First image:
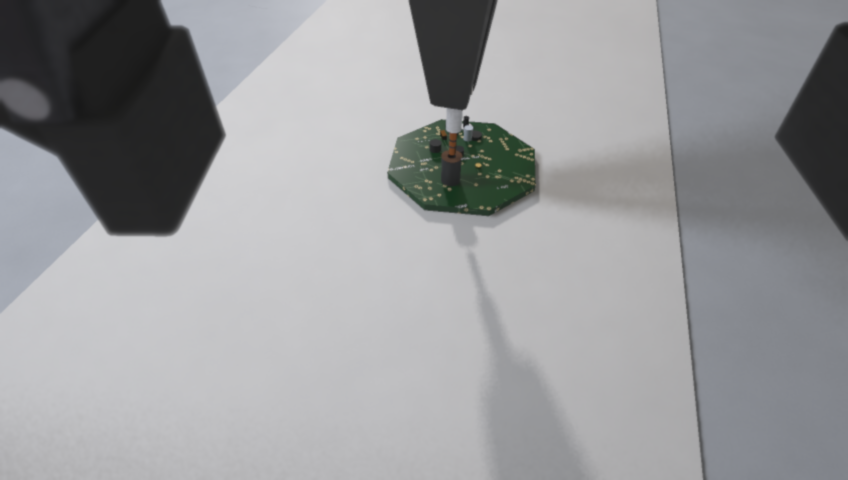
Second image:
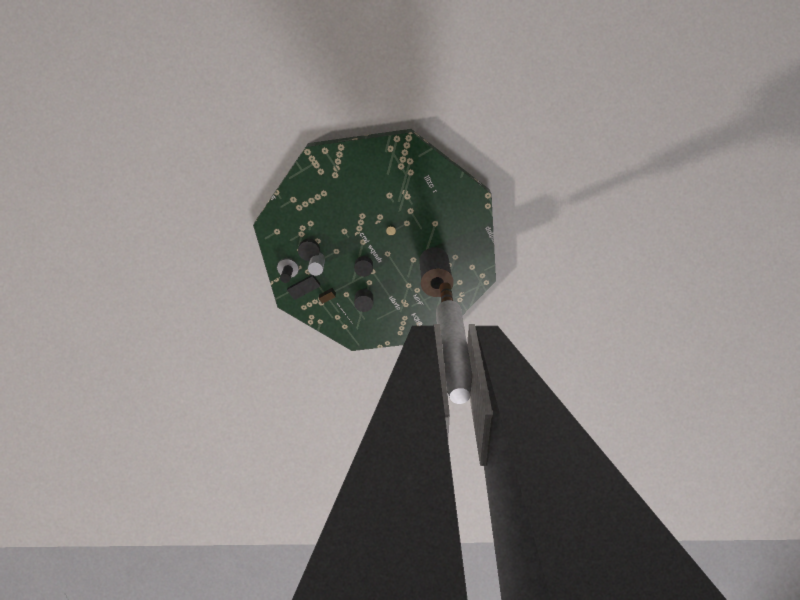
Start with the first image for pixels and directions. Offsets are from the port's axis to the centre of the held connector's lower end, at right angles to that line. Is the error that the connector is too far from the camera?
No

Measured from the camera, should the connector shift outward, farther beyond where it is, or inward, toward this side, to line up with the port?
Outward
